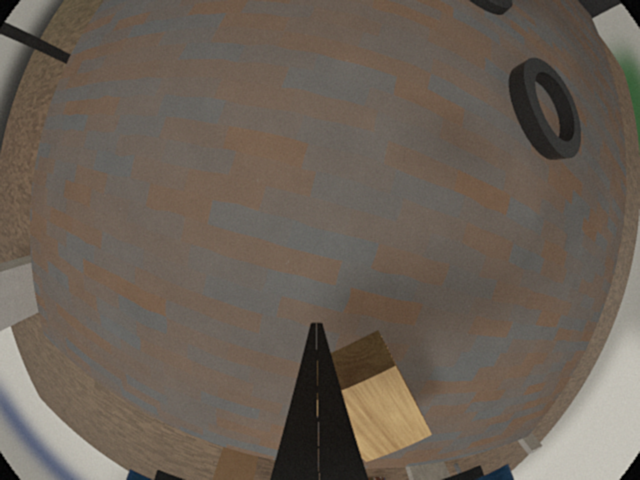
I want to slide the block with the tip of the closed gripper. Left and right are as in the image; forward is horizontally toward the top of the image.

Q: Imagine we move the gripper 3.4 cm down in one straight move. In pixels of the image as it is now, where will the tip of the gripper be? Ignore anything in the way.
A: [316, 304]

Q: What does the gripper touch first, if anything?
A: The table
